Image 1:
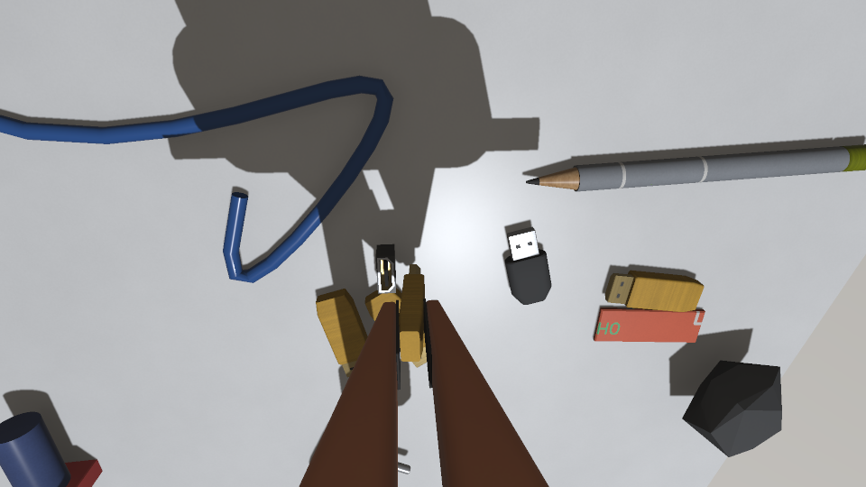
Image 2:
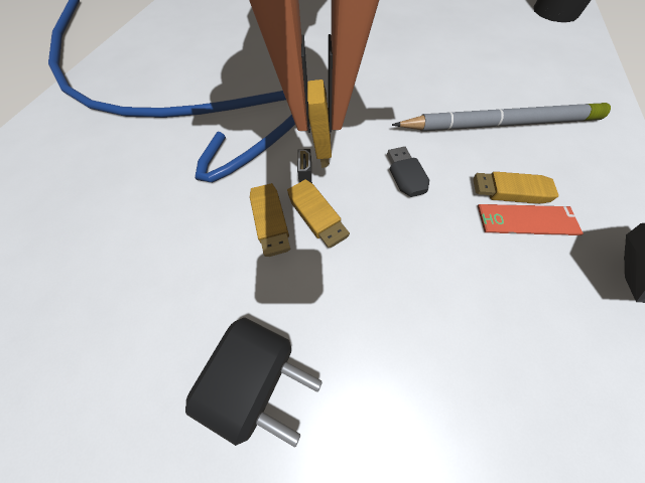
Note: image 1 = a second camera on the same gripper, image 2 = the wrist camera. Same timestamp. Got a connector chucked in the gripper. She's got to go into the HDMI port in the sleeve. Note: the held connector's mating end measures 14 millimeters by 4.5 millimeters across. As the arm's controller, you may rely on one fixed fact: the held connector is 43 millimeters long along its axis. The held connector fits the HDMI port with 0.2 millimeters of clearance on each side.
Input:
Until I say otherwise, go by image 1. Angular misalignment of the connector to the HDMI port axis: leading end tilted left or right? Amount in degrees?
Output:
Right, 5°
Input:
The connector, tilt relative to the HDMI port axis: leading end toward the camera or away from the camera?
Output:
Toward
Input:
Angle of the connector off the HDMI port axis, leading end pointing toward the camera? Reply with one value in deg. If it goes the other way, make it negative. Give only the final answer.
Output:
6
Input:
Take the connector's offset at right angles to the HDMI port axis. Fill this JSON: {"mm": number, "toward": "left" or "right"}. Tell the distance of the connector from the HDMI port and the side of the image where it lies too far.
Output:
{"mm": 12.4, "toward": "right"}
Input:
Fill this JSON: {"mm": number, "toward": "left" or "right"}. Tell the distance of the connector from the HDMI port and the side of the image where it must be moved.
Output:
{"mm": 12.4, "toward": "left"}
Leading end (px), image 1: [415, 278]
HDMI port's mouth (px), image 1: [386, 275]
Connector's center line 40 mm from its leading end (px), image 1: [410, 340]
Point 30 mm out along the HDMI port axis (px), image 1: [384, 311]
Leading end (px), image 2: [325, 157]
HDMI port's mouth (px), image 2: [304, 159]
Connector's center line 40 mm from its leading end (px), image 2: [316, 98]
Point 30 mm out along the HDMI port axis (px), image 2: [298, 114]
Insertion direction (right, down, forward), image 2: [0.01, 0.44, 0.90]
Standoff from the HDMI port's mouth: 2.2 mm
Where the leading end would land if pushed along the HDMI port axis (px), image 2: [325, 160]
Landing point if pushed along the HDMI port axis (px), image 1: [415, 275]
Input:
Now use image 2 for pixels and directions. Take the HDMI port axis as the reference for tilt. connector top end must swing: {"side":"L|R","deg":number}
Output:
{"side":"R","deg":5}
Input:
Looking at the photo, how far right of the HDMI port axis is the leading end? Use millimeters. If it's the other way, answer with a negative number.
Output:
12.3
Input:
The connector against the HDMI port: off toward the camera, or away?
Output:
toward the camera
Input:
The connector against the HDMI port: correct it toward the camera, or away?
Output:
away
